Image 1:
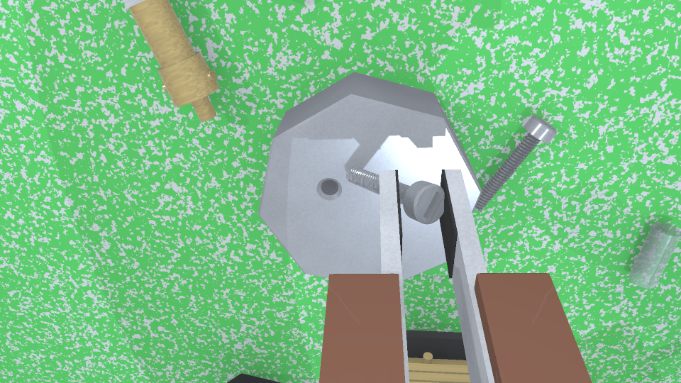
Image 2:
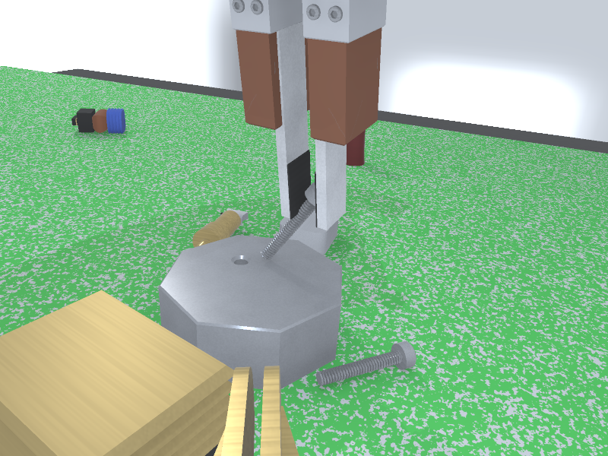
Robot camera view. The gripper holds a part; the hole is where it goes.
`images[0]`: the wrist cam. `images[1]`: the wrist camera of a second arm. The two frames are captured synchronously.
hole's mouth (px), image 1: (329, 189)
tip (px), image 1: (353, 174)
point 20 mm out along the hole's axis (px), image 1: (324, 218)
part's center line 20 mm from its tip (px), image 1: (383, 186)
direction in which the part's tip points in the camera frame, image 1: [-0.48, -0.21, 0.85]
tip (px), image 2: (265, 255)
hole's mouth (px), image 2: (241, 260)
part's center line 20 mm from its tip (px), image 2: (290, 227)
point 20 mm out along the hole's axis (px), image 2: (241, 221)
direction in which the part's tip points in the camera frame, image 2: [-0.60, 0.66, 0.45]
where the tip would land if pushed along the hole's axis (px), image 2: (265, 260)
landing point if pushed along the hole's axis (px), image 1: (353, 171)
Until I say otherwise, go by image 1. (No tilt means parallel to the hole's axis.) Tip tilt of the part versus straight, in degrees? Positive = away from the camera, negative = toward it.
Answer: +19°
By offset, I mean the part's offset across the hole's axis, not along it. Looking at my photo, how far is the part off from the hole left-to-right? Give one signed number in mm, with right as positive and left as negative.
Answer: +7.8 mm
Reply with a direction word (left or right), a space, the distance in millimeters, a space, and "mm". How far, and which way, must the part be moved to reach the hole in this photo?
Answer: left 7.8 mm
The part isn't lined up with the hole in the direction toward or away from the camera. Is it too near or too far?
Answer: Too near
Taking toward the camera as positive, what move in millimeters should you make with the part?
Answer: -8.5 mm
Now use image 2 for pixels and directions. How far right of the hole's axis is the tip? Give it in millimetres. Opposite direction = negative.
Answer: 11.5
